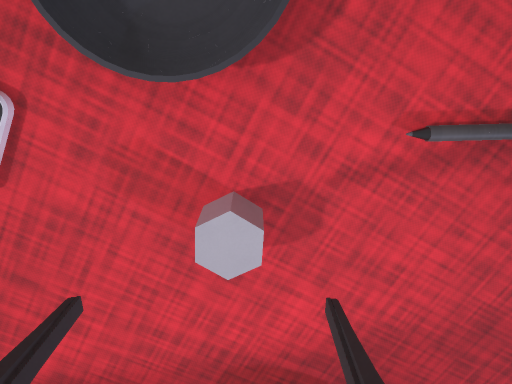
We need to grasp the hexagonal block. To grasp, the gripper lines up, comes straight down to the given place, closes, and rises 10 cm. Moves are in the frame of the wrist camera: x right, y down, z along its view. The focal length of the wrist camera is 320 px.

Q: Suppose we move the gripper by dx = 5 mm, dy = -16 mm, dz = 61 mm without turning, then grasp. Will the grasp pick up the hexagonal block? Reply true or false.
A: true

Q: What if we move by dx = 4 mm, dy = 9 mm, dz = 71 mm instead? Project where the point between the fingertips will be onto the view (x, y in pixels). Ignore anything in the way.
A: (228, 279)

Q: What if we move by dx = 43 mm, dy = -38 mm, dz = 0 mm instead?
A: (310, 209)

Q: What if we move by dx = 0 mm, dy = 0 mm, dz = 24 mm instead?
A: (212, 286)

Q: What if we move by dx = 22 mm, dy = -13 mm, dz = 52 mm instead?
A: (258, 249)

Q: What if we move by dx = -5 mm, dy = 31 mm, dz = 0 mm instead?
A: (193, 380)

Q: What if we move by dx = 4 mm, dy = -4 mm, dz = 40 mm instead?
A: (224, 270)

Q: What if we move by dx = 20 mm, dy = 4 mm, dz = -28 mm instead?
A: (253, 348)
